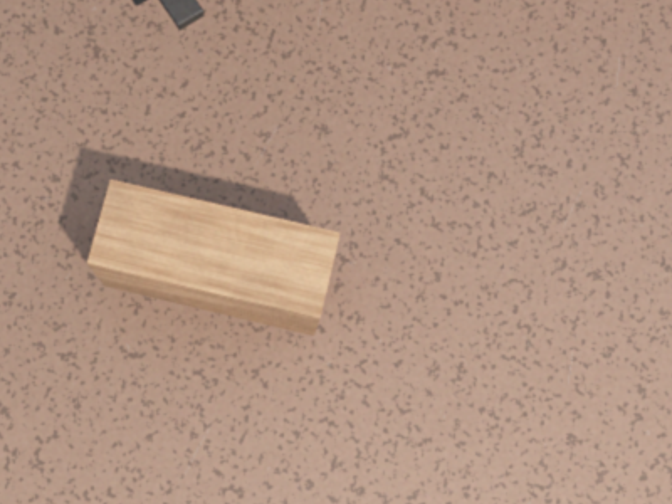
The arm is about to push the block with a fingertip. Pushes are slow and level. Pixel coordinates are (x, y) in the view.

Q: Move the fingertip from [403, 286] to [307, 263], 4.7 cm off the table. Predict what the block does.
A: It slides along with almost no turn.
